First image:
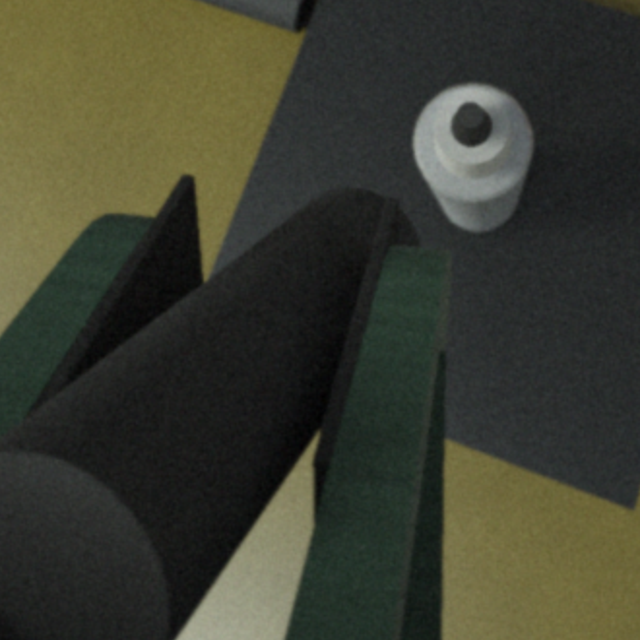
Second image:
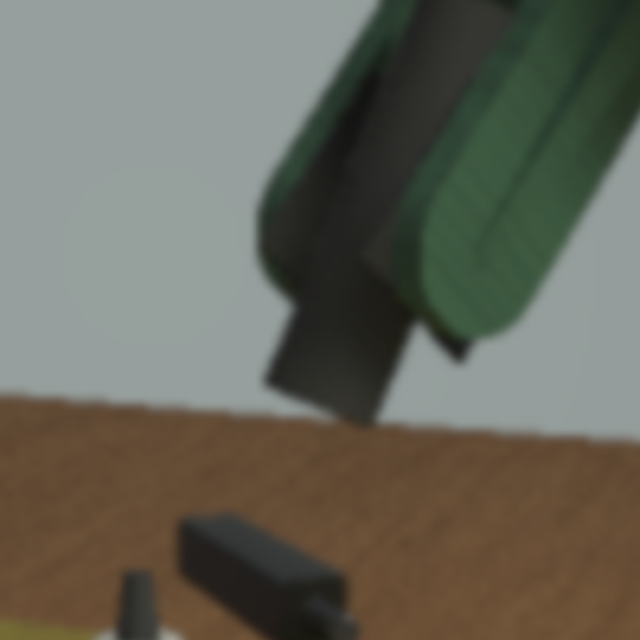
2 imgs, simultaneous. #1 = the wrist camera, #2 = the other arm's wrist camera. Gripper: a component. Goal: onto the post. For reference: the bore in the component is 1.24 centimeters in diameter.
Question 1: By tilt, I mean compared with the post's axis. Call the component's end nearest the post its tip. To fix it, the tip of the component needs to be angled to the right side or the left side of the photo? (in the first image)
It needs to be angled to the left side.
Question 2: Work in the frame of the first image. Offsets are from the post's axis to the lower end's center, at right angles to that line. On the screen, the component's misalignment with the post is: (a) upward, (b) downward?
(b) downward
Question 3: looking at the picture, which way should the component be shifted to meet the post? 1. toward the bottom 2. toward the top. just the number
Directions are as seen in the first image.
2
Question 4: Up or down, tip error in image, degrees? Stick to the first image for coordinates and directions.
Up 21°
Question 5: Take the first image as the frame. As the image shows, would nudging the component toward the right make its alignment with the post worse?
No
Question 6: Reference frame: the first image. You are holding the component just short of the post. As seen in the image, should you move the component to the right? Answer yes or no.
Yes
